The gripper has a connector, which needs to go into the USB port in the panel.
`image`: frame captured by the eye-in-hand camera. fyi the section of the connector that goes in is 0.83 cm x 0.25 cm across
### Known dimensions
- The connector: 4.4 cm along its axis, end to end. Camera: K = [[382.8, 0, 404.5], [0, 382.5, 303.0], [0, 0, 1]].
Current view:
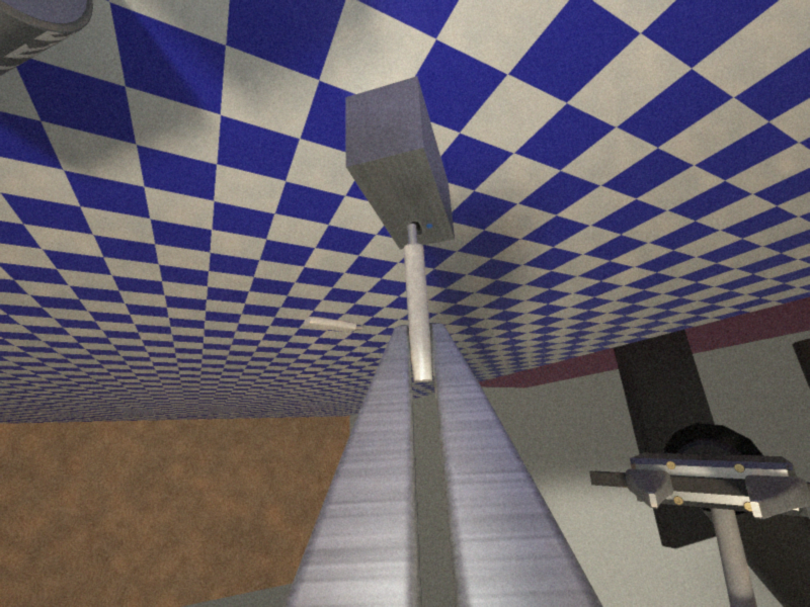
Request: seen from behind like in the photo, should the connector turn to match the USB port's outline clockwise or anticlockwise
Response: anticlockwise
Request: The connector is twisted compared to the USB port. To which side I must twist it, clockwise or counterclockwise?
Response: Counterclockwise
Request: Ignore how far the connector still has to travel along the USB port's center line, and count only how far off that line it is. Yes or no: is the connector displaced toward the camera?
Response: Yes
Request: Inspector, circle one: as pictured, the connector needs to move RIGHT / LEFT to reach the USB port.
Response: Right
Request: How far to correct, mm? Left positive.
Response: -1.6 mm
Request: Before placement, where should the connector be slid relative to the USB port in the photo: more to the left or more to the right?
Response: It should be slid more to the right.
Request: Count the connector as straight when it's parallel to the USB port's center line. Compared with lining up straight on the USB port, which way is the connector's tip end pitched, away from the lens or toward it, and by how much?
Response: Toward the lens, 6°
